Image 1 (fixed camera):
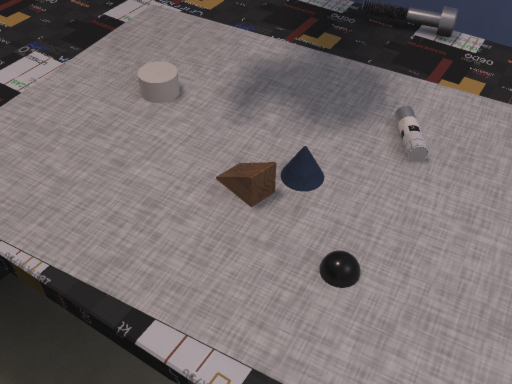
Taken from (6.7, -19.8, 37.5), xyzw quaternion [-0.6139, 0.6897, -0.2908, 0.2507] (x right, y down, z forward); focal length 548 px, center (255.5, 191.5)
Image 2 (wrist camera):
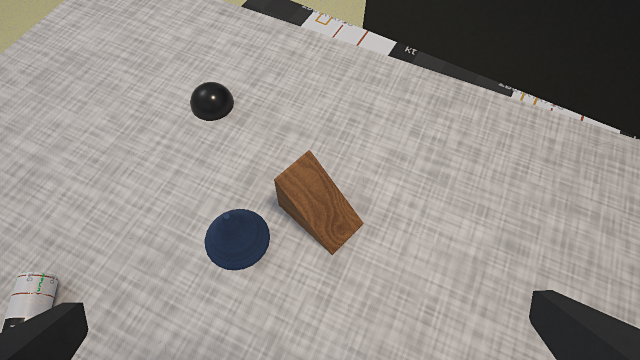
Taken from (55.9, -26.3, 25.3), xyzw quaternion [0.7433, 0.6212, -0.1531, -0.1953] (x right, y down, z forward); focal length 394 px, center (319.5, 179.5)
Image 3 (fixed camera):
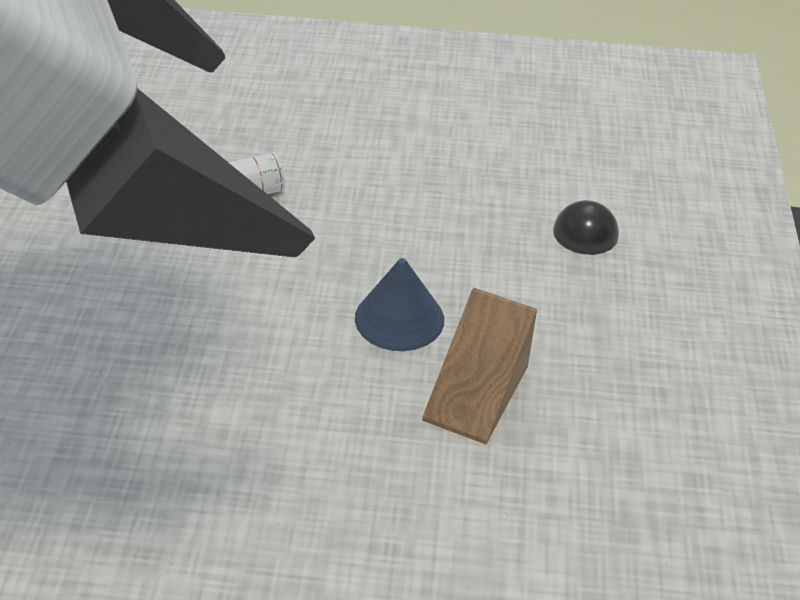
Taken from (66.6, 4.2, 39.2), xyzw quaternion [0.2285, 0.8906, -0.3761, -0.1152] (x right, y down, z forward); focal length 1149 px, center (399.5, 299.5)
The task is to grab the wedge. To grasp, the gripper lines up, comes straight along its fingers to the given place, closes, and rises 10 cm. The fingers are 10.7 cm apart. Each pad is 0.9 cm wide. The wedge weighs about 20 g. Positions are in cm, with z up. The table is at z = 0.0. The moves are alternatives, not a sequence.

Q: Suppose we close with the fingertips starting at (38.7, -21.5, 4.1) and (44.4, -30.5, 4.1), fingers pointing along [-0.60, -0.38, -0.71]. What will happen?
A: The fingers miss it, and close on air.

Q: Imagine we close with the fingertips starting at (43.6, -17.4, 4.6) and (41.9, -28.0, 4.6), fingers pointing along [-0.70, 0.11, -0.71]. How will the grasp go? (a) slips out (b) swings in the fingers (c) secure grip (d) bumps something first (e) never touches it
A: e

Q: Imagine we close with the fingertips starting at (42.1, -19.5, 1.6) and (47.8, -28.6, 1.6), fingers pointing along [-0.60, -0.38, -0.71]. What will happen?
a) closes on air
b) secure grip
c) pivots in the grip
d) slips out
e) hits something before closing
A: b

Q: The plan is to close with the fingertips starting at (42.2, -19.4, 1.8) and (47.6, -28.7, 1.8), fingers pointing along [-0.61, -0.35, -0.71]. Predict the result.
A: It's held firmly, and lifts cleanly.

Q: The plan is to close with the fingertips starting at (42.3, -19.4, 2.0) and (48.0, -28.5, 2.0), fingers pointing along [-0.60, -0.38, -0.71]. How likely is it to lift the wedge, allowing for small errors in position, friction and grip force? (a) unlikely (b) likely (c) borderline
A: c

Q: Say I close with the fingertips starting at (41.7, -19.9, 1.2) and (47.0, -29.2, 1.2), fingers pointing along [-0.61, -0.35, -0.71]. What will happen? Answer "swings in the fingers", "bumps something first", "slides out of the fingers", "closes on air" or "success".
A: bumps something first
